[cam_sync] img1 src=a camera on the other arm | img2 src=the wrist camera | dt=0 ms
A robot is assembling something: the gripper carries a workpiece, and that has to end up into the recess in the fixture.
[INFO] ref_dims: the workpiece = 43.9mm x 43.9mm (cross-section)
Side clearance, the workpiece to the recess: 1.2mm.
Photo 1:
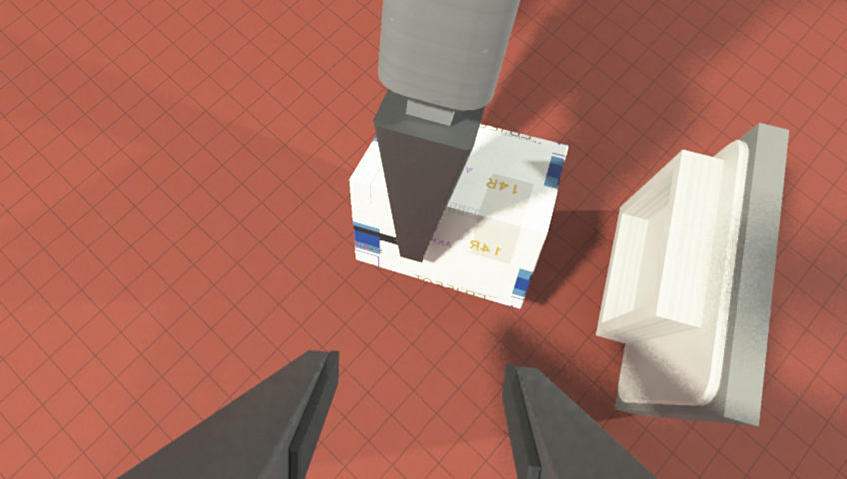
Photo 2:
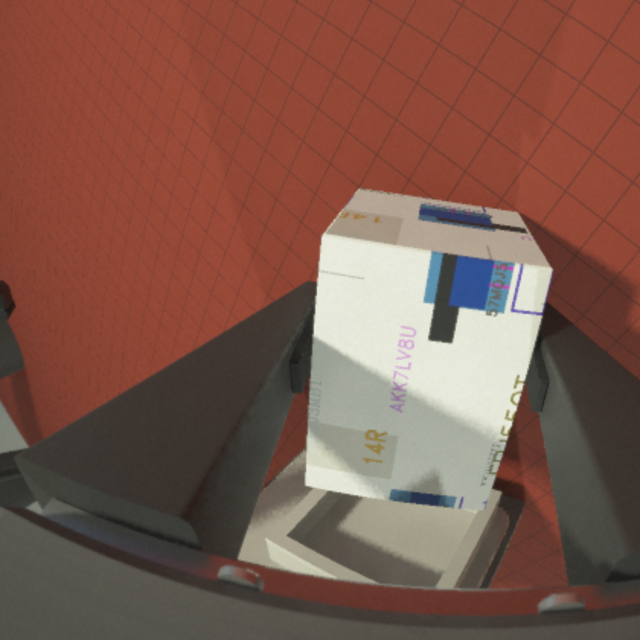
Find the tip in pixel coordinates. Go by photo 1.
(544, 228)

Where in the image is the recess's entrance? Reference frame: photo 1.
(635, 251)

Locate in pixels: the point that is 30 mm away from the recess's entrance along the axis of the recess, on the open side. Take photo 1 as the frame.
(552, 229)

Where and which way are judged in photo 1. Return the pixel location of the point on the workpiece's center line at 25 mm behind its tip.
(478, 210)

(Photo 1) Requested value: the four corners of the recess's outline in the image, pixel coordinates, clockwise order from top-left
(622, 213), (674, 167), (652, 303), (602, 322)

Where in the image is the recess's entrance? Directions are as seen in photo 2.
(390, 519)

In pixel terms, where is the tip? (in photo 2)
(400, 446)

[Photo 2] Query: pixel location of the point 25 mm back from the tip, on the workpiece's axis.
(413, 375)

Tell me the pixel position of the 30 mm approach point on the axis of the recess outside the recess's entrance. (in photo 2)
(393, 458)

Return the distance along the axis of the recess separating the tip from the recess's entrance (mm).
32

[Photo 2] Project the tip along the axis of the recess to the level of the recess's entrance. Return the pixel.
(396, 514)

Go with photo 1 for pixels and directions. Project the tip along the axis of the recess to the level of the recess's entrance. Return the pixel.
(632, 252)

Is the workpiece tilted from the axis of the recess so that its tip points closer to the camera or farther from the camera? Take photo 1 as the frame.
Closer

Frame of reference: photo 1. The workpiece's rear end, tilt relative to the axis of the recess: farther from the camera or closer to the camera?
Farther

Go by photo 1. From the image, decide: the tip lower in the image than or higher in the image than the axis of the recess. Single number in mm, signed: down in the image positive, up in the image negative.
0

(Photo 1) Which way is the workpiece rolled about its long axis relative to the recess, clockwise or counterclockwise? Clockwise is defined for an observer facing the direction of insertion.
Counterclockwise

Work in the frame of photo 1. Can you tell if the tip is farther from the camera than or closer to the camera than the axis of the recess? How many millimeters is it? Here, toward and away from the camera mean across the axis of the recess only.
3 mm farther

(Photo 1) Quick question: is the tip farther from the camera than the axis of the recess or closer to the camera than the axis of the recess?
Farther
